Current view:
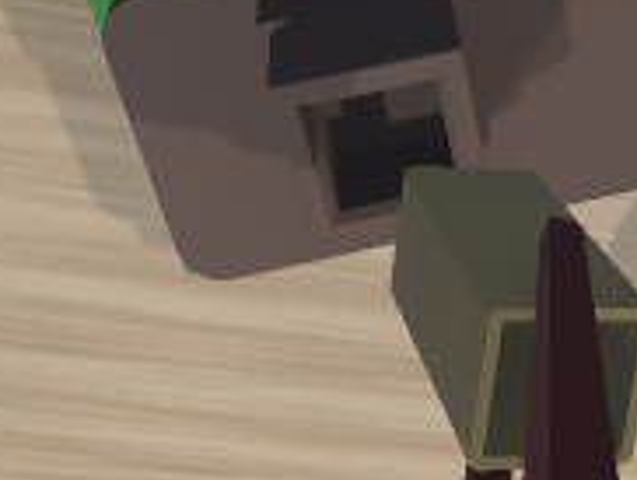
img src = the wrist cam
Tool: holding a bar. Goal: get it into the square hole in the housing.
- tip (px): (465, 233)
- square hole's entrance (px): (386, 151)
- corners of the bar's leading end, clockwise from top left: (405, 165), (540, 171), (521, 297), (388, 296)
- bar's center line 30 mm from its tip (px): (523, 324)
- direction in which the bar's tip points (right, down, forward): [-0.33, -0.30, 0.90]
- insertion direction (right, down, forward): [-0.18, -0.47, 0.86]
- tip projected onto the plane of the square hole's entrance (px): (448, 143)

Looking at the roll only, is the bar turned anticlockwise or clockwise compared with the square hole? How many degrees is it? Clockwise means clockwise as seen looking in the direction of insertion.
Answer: clockwise, 20.1°

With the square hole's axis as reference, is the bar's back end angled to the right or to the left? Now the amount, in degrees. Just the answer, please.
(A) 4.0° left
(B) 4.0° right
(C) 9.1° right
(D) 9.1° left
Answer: C

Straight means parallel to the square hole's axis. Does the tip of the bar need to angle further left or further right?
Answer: Further right

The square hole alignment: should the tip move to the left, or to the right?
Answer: left

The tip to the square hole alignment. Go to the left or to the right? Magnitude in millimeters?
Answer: left, 10.0 mm

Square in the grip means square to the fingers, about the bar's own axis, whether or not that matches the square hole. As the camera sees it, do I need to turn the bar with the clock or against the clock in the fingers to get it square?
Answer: with

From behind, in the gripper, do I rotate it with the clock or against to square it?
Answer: with

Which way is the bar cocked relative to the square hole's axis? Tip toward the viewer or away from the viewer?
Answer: away
